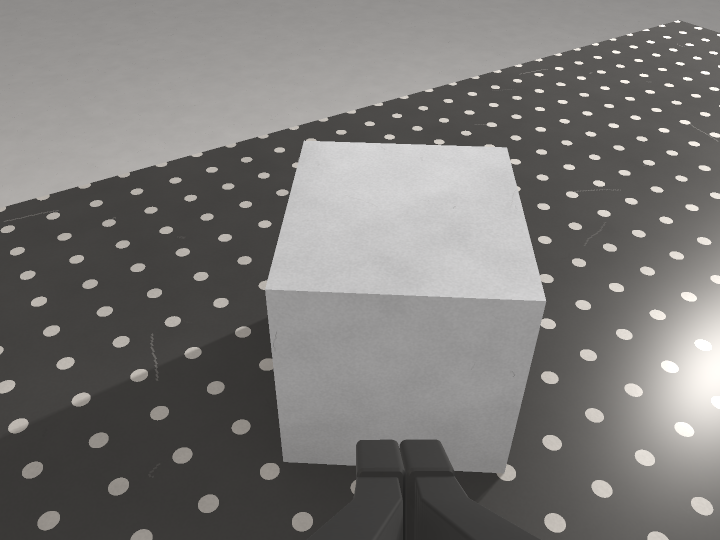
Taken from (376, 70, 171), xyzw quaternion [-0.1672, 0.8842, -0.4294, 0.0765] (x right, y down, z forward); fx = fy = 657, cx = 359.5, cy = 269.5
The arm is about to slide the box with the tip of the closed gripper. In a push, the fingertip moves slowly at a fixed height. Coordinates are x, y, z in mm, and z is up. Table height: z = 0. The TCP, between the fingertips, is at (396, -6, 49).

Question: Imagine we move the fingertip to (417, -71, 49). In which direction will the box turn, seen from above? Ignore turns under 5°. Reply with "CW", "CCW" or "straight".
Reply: straight
